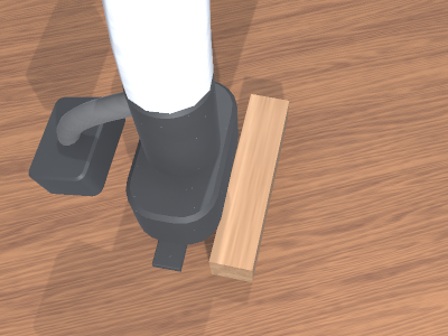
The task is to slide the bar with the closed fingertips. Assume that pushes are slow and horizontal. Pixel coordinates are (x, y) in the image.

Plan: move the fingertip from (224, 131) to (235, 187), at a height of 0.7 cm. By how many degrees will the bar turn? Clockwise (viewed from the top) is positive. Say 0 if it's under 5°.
0
